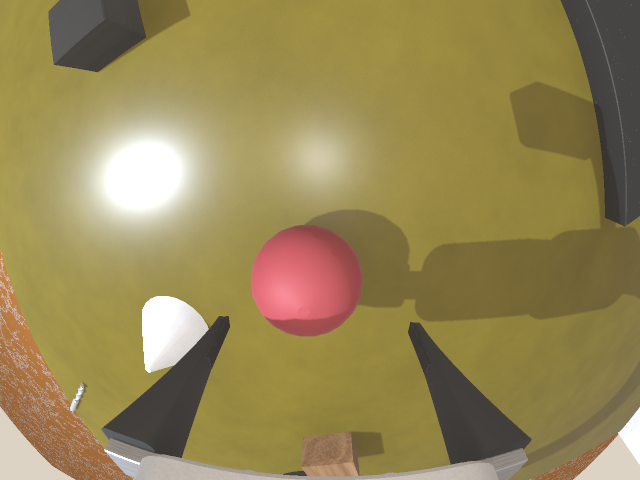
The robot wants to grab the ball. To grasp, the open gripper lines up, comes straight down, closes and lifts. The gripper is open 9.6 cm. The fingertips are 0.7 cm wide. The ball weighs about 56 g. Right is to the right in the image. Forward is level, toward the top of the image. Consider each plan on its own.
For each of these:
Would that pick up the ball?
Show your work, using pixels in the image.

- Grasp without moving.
Open fingertips: (229, 321) and (408, 327)
Their height above the table: 3.6 cm
Way in: clear.
The fingers overlap it by 1.2 cm from their tips.
They only catch its edge, so the first finger pushes it aside.
Answer: No

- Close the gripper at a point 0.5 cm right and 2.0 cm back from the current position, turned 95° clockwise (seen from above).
Open fingertips: (317, 405) and (342, 279)
Their height above the table: 3.6 cm
Way in: a finger hits the ball at (337, 294).
Answer: No

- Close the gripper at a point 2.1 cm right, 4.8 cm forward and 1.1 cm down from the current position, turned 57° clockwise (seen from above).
Open fingertips: (311, 145) and (402, 302)
Their height above the table: 2.5 cm
Way in: clear.
Between the pads: nothing. They close 0.5 cm to the side of it.
Answer: No
